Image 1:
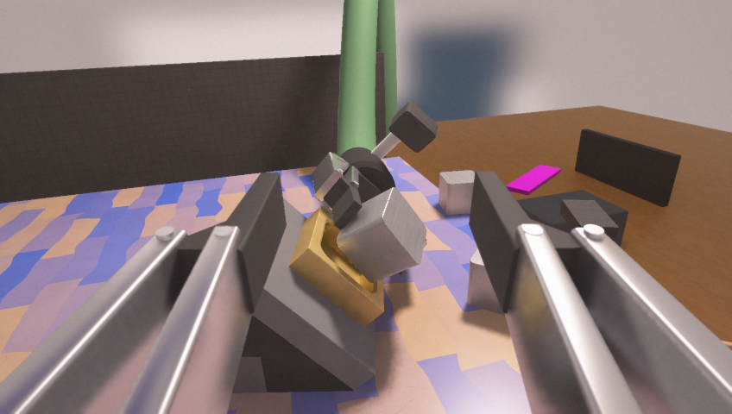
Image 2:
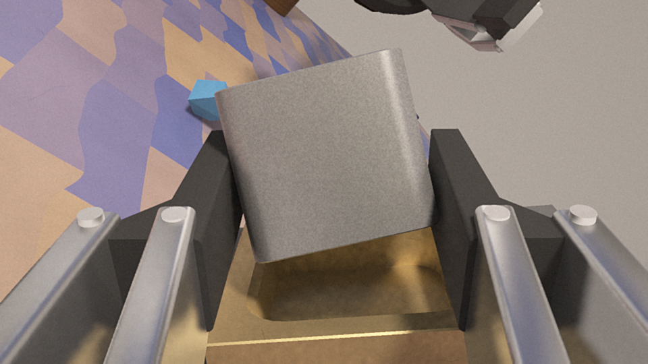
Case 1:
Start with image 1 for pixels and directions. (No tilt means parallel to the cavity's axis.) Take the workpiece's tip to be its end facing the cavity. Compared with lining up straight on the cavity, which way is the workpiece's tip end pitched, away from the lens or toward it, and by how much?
Away from the lens, 13°

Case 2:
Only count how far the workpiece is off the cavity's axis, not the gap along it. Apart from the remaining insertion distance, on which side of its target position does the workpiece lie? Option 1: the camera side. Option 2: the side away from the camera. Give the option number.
2

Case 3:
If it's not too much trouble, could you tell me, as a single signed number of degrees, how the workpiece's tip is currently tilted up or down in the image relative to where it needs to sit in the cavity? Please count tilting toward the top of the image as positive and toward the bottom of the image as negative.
+14°

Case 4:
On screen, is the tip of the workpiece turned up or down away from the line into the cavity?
up

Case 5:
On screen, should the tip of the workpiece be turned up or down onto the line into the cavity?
down
